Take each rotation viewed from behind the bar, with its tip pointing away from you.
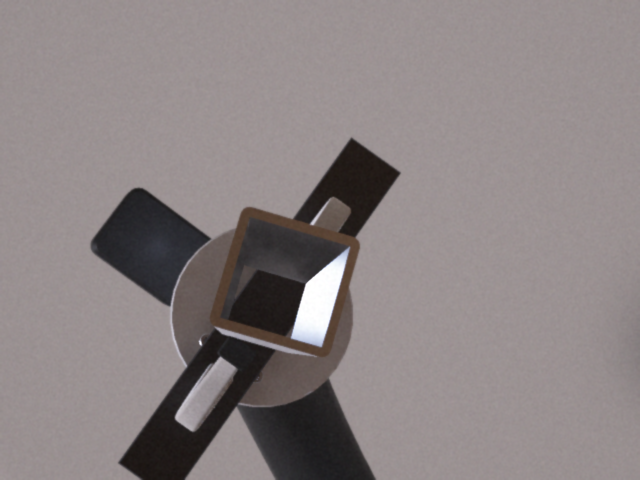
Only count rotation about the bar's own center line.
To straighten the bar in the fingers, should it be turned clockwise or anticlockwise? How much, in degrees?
anticlockwise, 19.2 deg
